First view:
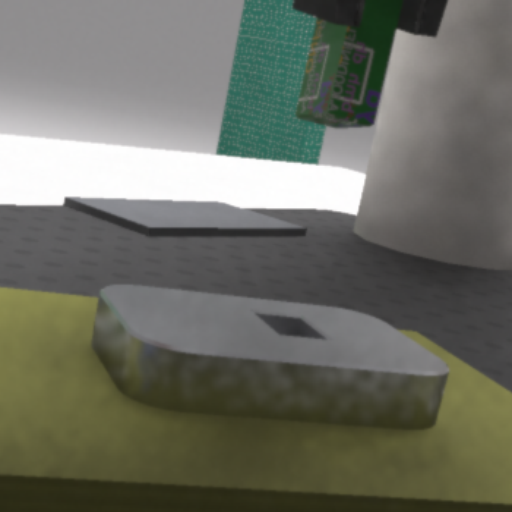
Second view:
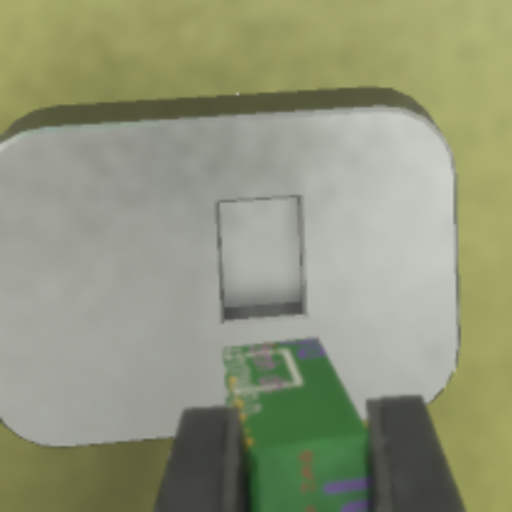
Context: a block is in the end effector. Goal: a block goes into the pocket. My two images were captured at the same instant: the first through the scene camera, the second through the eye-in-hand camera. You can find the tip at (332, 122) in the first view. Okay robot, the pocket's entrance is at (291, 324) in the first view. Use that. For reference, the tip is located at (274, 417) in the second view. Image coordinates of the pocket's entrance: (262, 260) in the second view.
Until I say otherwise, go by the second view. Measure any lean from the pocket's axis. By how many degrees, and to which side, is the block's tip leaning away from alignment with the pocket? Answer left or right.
5.1 degrees, left
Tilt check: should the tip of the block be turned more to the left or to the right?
right
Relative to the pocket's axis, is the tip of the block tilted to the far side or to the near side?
Far side
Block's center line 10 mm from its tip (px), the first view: (344, 72)
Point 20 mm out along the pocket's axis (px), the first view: (310, 232)
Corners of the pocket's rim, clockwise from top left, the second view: (219, 204), (299, 198), (304, 315), (224, 322)
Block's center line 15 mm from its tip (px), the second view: (293, 476)
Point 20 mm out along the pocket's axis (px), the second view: (268, 323)
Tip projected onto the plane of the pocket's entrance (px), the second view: (259, 261)
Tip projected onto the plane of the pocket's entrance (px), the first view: (289, 324)
